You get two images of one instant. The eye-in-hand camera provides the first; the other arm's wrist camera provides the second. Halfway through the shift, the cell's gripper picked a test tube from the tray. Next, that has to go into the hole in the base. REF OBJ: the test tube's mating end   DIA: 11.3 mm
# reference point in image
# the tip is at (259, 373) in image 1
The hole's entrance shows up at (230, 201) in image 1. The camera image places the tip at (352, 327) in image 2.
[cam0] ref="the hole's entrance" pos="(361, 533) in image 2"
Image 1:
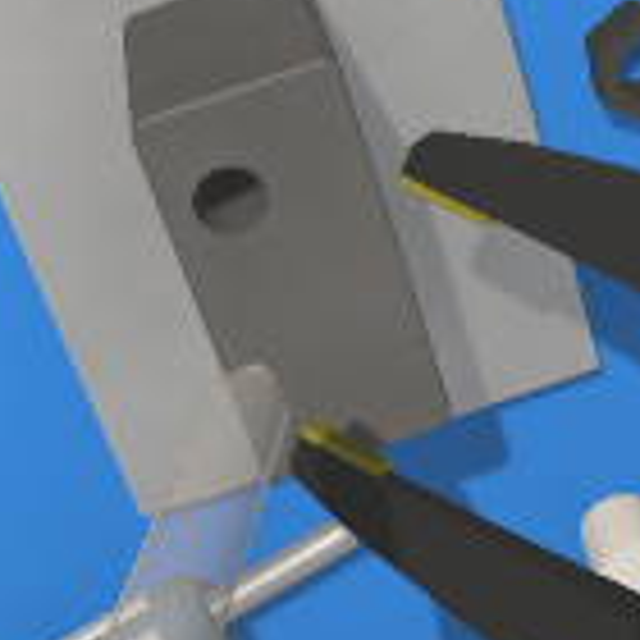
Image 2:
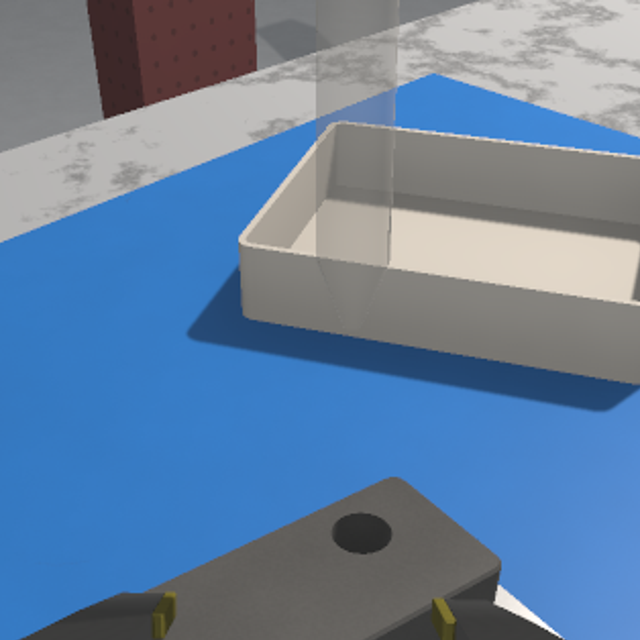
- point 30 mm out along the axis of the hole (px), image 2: (368, 403)
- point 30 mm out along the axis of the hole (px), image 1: (248, 295)
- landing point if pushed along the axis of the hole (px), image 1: (230, 220)
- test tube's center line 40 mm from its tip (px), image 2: (357, 37)
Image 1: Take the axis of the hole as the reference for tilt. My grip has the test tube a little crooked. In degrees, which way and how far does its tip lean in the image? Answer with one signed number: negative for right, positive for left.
-14°
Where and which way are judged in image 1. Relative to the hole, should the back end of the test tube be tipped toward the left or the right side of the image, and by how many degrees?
Toward the right side, 14 degrees
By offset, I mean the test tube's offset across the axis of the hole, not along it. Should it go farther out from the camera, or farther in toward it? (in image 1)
Farther in toward the camera, 3.4 mm.
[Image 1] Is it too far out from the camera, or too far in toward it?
Too far out from the camera, 3.4 mm.
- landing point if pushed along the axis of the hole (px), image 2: (344, 536)
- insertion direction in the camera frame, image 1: [-0.04, -0.41, 0.91]
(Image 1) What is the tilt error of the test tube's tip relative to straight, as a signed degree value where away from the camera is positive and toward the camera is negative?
+7°
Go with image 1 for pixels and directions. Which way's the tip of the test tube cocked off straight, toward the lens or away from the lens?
Away
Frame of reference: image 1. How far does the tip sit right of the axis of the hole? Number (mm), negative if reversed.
-0.6
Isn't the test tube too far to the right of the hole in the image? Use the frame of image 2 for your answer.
No
